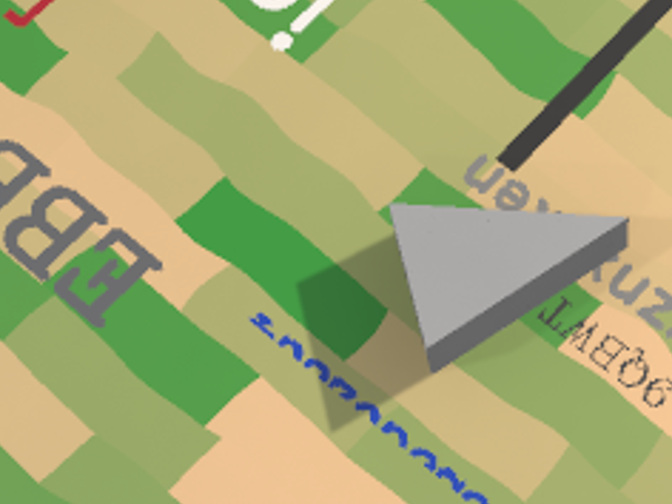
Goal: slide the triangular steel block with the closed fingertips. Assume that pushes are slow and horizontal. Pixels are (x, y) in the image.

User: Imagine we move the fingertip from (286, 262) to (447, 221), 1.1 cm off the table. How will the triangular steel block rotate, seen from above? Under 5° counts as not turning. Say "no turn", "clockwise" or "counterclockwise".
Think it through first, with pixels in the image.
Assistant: In the image, it goes mostly right.
The center of mass is at (483, 270).
The push's line passes above the center of mass.
Pushing right, above the center of mass, turns it clockwise.
Answer: clockwise
